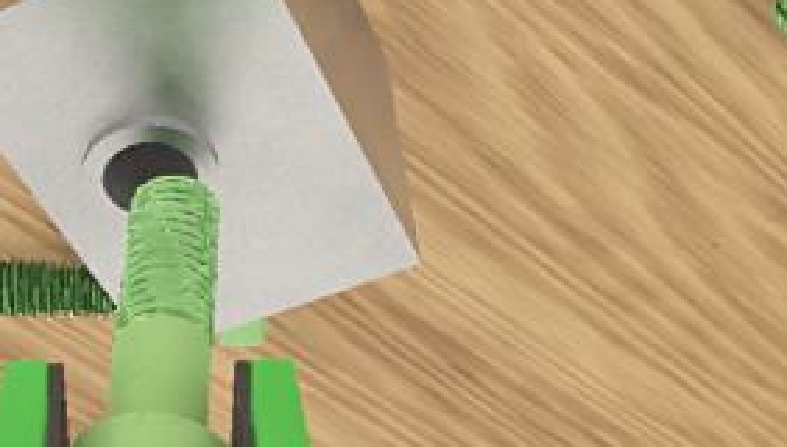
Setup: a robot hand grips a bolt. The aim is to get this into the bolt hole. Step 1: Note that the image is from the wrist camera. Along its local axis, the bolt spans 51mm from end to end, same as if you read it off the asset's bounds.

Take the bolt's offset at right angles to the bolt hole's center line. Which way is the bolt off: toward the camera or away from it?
Toward the camera, 1 mm.
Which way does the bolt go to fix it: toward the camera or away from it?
Away from the camera, 1 mm.
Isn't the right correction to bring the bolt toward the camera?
No
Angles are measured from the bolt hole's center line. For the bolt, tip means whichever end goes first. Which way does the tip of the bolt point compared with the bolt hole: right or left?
Right
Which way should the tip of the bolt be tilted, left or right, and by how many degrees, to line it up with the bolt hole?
Left, 3 degrees
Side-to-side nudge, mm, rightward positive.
-3 mm
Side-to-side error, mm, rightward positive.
3 mm
